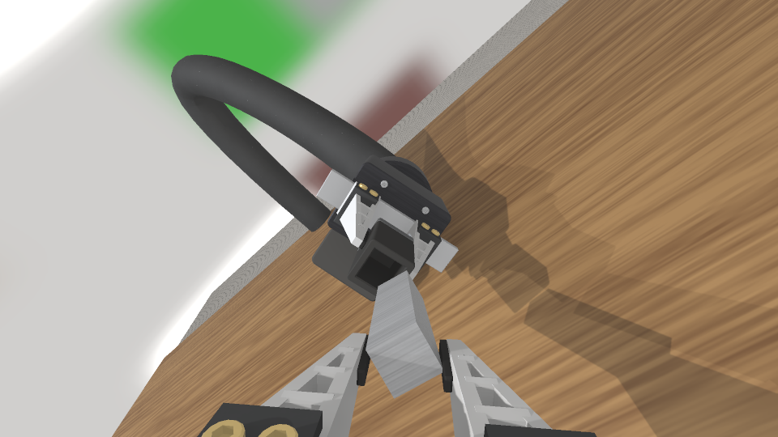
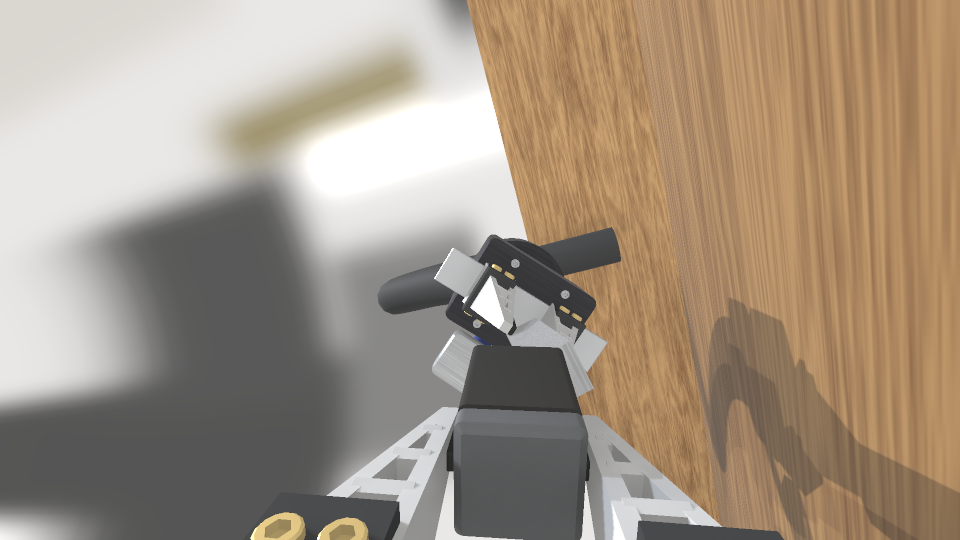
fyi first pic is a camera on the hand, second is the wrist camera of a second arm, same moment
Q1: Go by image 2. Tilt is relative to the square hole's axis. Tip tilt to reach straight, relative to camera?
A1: 11° away from the camera.

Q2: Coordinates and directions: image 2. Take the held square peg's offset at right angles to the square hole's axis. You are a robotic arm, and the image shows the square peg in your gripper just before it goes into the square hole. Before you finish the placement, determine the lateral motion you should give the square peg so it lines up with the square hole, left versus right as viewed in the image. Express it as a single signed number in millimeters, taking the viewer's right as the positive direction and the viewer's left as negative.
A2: -12.1 mm

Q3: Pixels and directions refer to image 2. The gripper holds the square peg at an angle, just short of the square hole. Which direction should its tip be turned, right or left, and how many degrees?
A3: Left, 7 degrees

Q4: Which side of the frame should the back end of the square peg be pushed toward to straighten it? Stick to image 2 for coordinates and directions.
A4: Right
